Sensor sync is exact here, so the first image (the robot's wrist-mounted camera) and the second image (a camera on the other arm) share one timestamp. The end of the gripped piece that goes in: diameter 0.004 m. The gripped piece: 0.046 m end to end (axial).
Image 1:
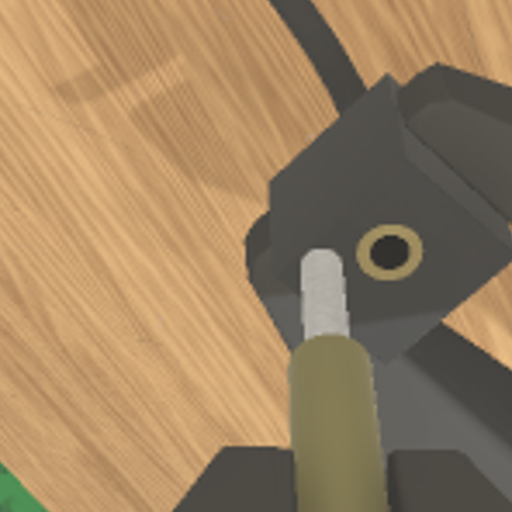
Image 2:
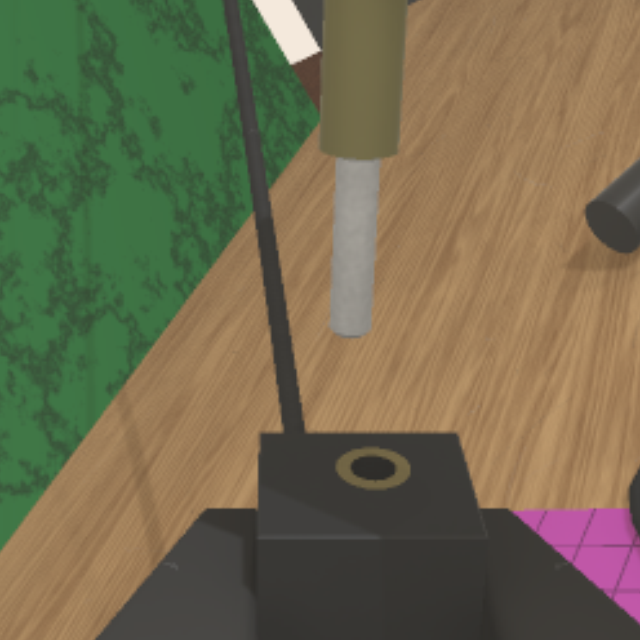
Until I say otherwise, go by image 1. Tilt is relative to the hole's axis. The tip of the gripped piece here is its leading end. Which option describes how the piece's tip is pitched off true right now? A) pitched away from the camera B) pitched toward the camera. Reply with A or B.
A

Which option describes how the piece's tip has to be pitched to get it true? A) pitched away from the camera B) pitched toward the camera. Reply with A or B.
B

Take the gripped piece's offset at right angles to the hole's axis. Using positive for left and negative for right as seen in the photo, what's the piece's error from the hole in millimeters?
+7 mm

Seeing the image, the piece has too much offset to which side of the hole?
The left

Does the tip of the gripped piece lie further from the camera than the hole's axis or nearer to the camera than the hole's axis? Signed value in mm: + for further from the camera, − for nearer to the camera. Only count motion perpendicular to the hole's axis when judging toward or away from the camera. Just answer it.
-6

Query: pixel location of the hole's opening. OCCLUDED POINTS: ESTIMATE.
(389, 252)

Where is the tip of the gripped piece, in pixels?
(321, 263)

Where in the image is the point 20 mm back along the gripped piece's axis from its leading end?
(330, 382)

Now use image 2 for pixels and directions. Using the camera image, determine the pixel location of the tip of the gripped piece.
(350, 332)

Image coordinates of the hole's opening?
(373, 468)

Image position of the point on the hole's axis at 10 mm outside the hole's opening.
(377, 372)

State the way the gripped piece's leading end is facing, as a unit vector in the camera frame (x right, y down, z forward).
[-0.02, 0.93, 0.37]

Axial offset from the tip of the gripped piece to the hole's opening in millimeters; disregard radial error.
9 mm

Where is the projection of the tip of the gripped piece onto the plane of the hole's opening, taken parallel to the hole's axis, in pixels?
(347, 418)

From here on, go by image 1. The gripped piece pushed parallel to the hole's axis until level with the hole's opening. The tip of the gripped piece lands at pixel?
(315, 213)

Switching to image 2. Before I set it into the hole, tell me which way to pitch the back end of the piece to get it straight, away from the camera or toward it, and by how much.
Toward the camera by 3°

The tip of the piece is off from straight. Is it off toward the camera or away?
toward
